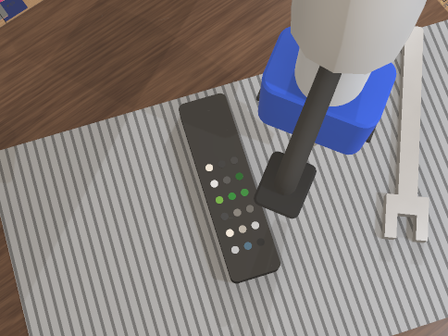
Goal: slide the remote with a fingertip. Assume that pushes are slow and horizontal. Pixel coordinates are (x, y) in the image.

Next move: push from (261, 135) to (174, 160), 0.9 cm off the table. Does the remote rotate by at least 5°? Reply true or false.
true
